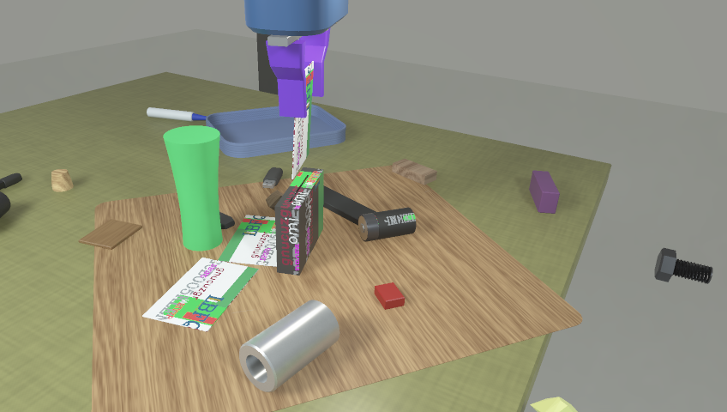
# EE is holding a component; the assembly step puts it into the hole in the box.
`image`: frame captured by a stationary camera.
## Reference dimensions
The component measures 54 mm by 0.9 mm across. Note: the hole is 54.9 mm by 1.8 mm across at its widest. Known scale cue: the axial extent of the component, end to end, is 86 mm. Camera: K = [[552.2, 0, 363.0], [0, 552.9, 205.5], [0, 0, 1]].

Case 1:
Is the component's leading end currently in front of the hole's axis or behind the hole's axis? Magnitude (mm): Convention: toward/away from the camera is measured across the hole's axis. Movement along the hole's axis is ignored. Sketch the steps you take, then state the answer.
Tip at (300, 166), hole at (299, 187)
Gap along the axis ≈ 13.8 mm
Pushed straight in, it lands at (301, 180)
Its miss has a component of 7.2 px away from the viewer
Scale that way ≈ 0.48 px/mm
Offset = 7.2 / 0.48 = 15.0 mm
Answer: 15.0 mm behind

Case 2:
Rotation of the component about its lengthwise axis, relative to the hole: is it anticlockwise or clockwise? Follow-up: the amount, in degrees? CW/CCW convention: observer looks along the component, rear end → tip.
1° anticlockwise

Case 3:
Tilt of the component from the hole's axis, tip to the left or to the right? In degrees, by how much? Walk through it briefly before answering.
Tip at (300, 166)
50 mm back along its center line: (303, 112)
If it were straight, that would be at (300, 110)
The difference has a component of 3.1 px to the right
At about 1.21 px/mm, that's 3.1 / 1.21 = 2.6 mm
Its rear end leans asin(2.6 / 50) = 3° that way, so its tip points to the left
Answer: 3° left

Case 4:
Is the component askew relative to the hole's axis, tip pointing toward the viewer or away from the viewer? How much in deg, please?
3° away
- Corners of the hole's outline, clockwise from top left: (306, 175), (308, 175), (291, 201), (289, 201)
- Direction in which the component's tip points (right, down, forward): [-0.10, 0.86, 0.50]
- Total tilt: 4°
